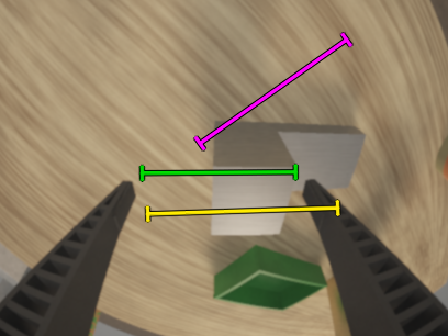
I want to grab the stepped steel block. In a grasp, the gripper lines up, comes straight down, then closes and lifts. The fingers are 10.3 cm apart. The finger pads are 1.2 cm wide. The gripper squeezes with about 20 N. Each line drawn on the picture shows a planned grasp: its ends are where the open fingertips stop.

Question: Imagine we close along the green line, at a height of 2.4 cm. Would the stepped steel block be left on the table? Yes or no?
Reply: No
